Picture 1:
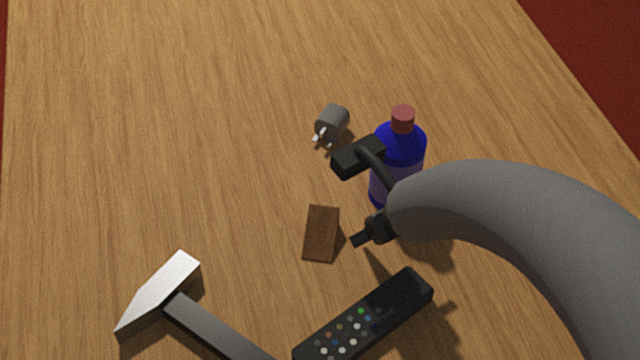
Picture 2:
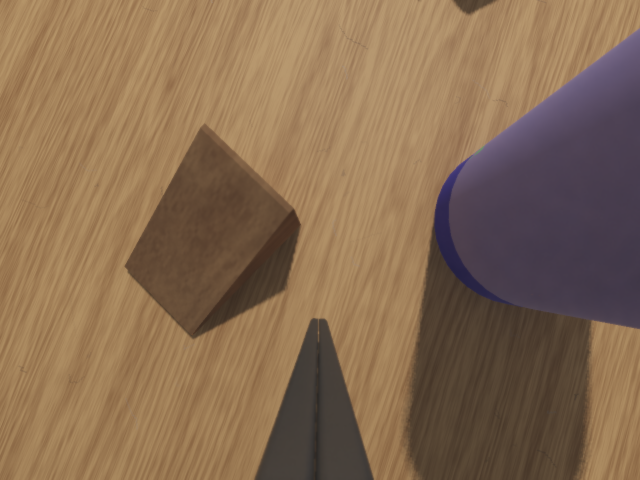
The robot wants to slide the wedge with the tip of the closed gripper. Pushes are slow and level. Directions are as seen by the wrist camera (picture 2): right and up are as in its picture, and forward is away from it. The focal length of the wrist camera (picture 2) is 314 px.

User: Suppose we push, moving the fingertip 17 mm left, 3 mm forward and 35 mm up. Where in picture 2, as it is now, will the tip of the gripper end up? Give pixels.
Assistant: (271, 226)

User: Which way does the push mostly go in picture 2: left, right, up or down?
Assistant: up

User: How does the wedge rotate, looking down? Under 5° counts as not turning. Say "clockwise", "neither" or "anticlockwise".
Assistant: anticlockwise
